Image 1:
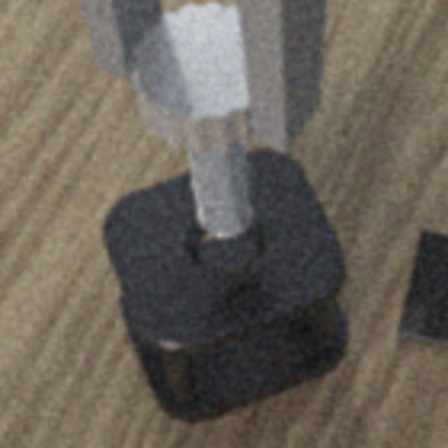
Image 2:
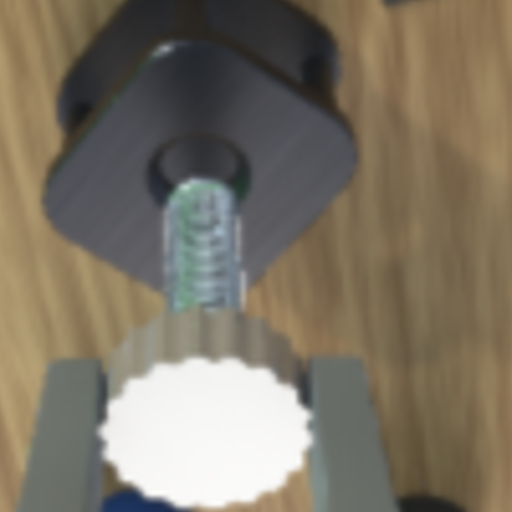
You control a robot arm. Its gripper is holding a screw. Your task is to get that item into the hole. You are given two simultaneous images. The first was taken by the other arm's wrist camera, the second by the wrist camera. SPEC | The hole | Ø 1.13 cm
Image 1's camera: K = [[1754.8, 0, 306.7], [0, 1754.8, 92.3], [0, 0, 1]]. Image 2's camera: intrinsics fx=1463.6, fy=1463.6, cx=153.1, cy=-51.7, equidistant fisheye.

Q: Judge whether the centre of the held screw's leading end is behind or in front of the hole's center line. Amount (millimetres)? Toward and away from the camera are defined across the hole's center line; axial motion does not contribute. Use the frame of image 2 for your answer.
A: in front, 0.2 mm
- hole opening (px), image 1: (225, 238)
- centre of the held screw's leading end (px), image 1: (226, 216)
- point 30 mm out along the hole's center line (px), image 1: (213, 144)
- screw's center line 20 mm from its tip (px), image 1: (217, 152)
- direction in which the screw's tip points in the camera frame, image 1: [0.04, 0.61, 0.79]
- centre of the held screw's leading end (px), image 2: (203, 206)
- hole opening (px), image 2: (198, 177)
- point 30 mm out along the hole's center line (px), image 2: (200, 309)
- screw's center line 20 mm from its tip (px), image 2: (204, 296)
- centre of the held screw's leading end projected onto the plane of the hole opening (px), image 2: (202, 175)
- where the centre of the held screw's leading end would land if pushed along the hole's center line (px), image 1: (229, 239)
